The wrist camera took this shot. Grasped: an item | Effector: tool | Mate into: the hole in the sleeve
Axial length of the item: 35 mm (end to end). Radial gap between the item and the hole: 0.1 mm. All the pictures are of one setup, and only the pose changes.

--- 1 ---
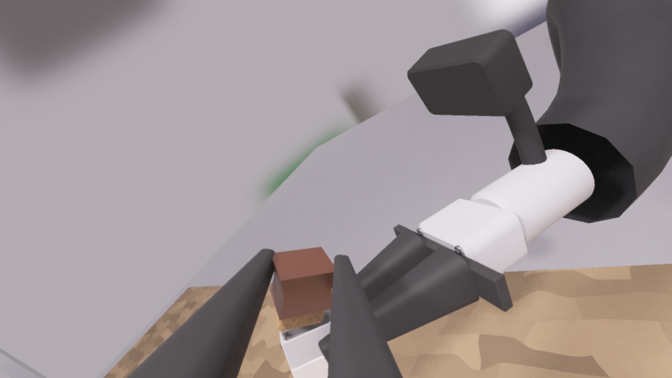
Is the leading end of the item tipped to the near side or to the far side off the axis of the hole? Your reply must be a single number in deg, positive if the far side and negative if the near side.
9
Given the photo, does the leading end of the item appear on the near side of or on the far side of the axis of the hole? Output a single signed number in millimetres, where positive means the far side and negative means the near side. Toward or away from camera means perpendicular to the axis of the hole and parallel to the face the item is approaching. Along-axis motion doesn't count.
0
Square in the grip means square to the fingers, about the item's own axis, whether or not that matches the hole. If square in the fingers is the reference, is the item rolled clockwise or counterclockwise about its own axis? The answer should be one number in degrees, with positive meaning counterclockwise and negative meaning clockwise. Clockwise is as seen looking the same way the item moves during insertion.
23
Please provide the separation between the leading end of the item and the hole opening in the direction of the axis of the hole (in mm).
4

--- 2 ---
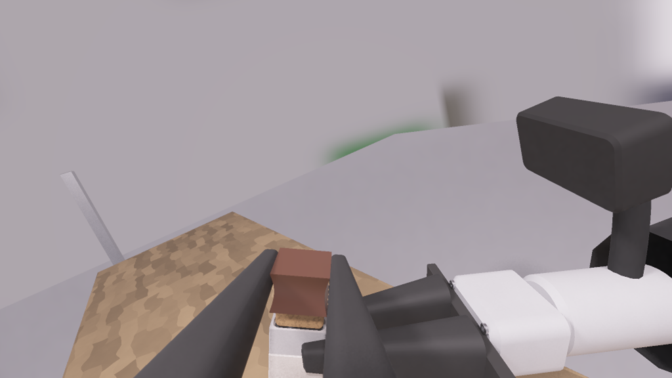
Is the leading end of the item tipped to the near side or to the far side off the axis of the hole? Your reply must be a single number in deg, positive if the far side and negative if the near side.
0
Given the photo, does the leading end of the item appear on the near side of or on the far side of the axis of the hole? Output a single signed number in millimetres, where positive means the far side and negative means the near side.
0
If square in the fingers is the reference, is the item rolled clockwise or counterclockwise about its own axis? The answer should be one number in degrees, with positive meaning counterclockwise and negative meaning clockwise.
0
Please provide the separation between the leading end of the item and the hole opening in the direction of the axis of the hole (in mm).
0

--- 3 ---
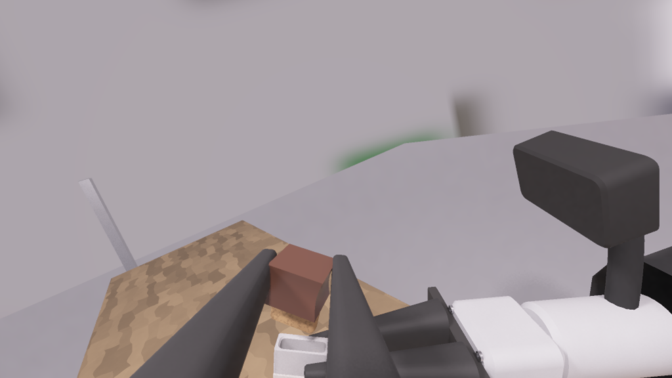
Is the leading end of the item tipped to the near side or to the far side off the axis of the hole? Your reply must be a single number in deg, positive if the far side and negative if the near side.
1
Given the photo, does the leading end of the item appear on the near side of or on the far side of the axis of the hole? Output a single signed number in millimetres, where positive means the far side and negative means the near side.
-3
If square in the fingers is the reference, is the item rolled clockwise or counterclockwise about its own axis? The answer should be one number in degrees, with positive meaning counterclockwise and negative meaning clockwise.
-15
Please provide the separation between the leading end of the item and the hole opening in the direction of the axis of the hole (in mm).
17

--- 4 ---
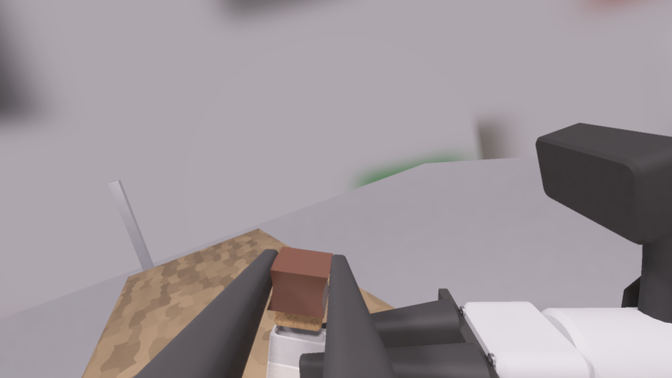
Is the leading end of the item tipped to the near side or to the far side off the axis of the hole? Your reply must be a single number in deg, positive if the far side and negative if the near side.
1
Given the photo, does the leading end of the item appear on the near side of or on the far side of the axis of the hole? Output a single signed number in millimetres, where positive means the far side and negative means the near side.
0
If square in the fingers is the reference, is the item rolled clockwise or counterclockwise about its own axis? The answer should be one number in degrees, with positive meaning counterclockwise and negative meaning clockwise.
-4
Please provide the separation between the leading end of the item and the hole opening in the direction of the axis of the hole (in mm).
5

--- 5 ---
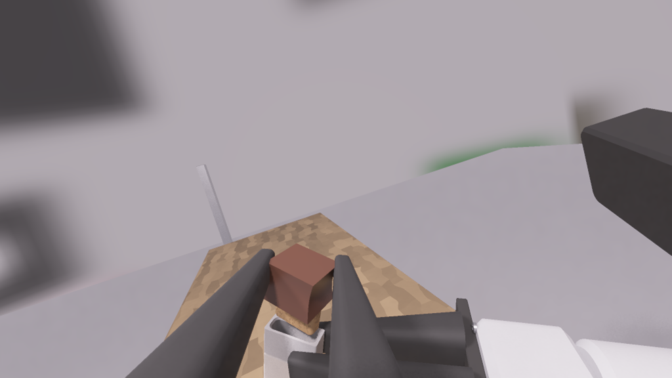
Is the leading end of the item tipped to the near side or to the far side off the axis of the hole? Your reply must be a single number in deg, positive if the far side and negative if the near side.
1
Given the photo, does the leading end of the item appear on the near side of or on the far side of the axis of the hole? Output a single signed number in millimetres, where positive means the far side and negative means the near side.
2
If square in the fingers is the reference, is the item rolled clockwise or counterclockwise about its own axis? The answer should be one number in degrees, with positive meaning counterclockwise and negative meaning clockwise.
-29
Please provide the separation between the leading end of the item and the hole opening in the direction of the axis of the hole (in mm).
3
